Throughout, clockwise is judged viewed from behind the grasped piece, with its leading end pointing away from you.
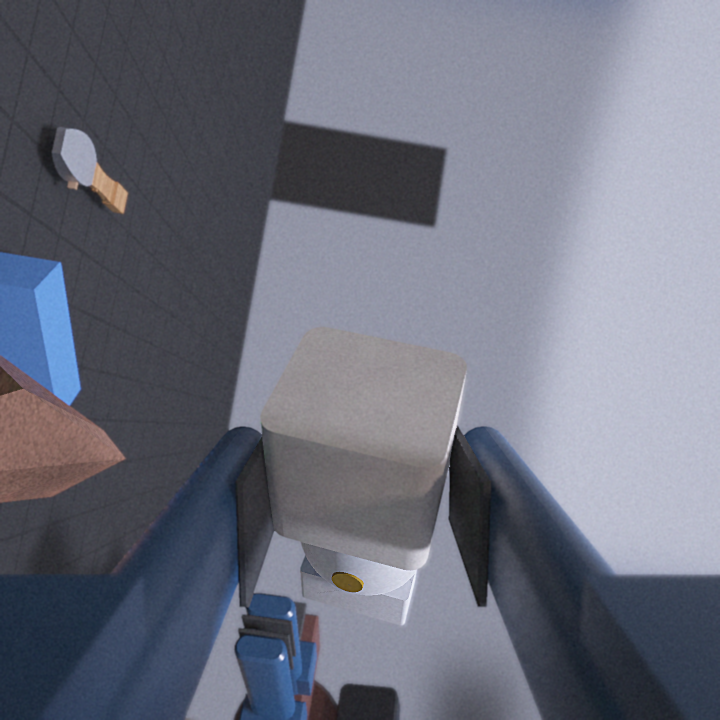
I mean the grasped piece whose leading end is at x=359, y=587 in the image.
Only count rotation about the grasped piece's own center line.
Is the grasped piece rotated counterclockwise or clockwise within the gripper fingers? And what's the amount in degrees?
clockwise, 16°
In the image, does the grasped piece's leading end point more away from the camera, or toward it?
away
